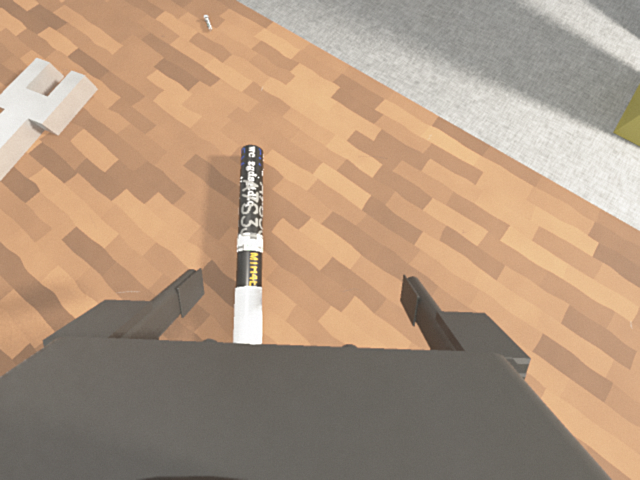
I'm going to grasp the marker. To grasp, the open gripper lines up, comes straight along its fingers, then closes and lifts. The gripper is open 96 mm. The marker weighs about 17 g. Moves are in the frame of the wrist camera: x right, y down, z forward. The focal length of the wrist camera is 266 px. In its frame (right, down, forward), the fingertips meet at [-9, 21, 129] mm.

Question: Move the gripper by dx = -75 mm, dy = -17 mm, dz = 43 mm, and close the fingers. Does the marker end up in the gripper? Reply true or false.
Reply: true

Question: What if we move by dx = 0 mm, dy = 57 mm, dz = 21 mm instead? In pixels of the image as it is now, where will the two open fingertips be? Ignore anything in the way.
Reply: [219, 376] and [389, 383]

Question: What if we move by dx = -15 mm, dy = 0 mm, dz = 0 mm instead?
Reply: [171, 281] and [369, 287]
